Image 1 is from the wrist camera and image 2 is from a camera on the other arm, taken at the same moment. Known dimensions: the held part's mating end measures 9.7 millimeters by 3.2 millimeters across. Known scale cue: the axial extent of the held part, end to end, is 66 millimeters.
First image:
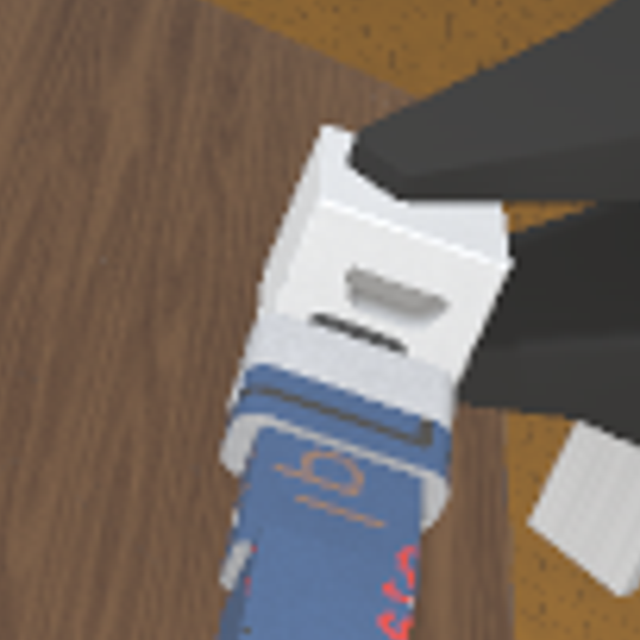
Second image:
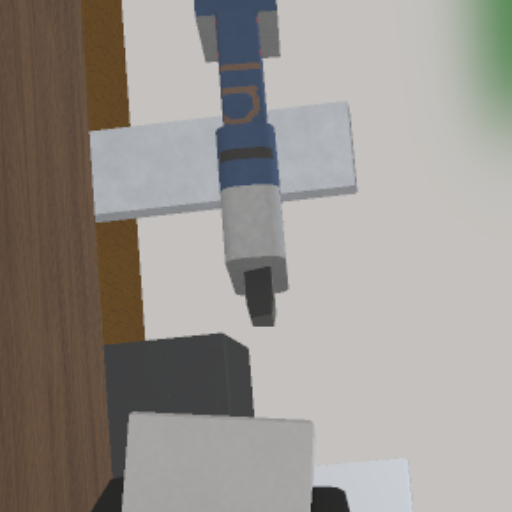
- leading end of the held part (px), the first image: x=354, y=336
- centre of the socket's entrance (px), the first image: x=392, y=302
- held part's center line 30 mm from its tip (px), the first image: x=324, y=544
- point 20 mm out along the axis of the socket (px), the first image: x=394, y=399
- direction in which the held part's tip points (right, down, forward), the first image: [0.06, -0.48, 0.88]
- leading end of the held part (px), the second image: x=262, y=321
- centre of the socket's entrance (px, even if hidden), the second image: x=245, y=422
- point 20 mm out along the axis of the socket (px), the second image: x=255, y=247
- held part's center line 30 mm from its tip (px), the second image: x=243, y=80
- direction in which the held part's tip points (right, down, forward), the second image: [0.09, 0.98, -0.17]
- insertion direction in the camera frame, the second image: [-0.05, 0.99, -0.15]
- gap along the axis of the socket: 12.2 mm
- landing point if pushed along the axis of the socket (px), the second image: x=256, y=425
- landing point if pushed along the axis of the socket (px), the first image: x=356, y=280

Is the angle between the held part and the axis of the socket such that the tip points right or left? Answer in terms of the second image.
right

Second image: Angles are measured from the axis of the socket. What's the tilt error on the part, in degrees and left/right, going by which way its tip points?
8° right

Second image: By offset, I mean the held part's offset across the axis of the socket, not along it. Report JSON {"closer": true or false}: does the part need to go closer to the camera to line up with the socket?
{"closer": true}

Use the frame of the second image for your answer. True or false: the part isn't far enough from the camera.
False

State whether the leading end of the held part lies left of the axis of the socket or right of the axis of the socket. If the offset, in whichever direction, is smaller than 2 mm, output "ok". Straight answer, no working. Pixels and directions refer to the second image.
ok

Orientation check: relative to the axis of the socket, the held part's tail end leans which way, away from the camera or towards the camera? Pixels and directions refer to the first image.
away

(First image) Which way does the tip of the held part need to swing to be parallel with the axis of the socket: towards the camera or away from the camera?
away
